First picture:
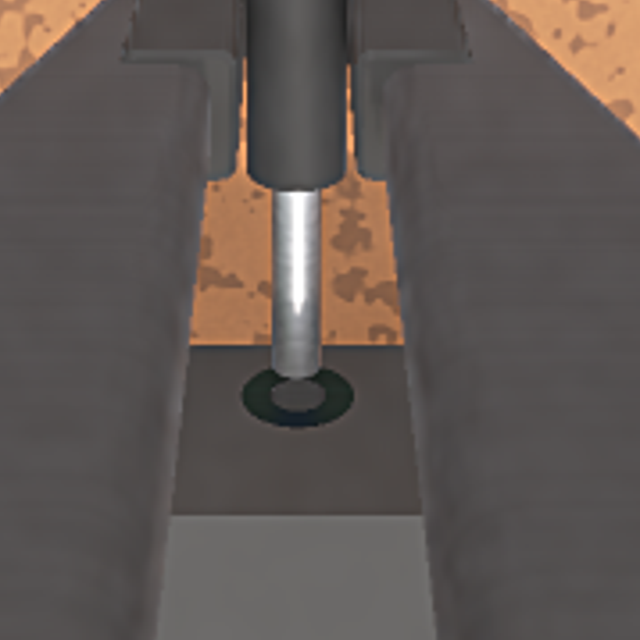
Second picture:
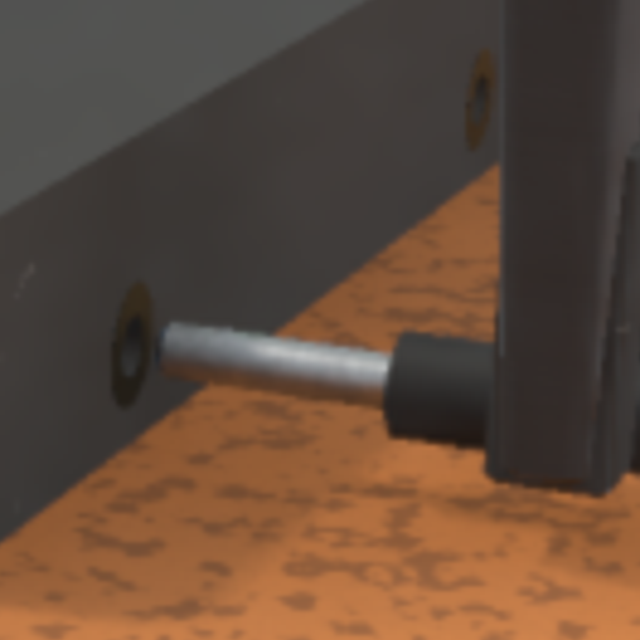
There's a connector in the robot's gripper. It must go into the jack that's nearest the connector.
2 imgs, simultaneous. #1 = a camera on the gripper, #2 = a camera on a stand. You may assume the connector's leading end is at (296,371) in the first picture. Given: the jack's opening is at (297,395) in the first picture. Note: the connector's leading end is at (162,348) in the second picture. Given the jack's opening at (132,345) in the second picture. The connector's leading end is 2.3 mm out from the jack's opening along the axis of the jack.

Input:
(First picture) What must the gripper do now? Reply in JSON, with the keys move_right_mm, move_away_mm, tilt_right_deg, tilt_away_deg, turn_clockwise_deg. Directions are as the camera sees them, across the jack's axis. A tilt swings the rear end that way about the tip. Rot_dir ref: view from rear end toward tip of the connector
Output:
{"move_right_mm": 0.1, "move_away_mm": 0.0, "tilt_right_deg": 0, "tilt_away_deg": 0, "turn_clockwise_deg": 0}

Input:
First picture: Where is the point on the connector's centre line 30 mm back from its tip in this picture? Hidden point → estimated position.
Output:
(296,28)

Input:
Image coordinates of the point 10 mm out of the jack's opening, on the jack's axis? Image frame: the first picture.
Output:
(297,286)

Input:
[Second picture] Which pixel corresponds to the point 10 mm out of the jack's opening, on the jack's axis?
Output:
(262,364)

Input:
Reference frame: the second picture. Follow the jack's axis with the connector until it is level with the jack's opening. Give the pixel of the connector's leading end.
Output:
(132,344)

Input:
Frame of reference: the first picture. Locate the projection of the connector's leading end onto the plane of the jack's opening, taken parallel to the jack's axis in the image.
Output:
(296,395)
